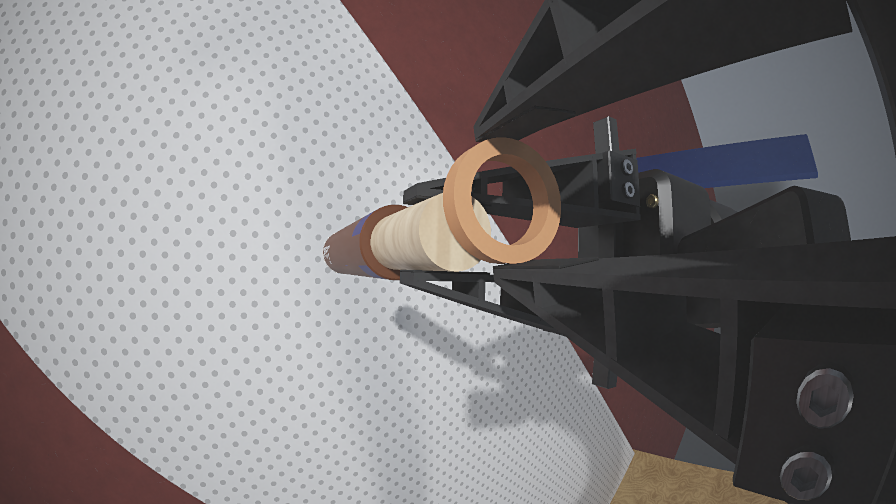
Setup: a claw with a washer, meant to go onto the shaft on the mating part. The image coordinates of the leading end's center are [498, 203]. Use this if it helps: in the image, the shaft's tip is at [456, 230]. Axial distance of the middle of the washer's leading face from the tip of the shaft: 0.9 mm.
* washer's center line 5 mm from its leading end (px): [509, 199]
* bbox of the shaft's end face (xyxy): [419, 191, 490, 271]
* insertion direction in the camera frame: [-0.44, 0.06, 0.90]
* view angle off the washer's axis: 33 degrees
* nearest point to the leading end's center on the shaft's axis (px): [458, 230]
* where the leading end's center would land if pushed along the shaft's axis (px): [496, 203]
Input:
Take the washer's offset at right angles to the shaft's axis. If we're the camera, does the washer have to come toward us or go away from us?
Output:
toward us
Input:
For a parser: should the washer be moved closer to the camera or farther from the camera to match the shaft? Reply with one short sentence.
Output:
It should be moved closer to the camera.
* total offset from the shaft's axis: 13 mm
